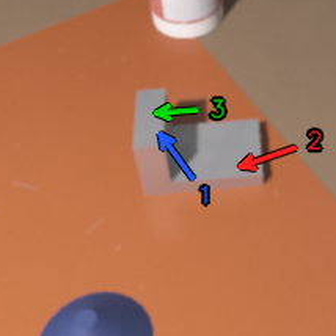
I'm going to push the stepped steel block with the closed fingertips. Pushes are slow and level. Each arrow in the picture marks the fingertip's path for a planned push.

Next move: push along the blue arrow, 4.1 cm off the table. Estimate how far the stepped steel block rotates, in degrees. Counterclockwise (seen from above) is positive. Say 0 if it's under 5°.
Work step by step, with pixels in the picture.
The push goes from [192, 177] to [160, 134].
In the picture, it goes mostly up.
The center of mass is at [182, 147]. Projected to the push's height, it's at [178, 125].
The push's line passes left of the center of mass.
Pushing up, left of the center of mass, turns it clockwise.
Answer: -25
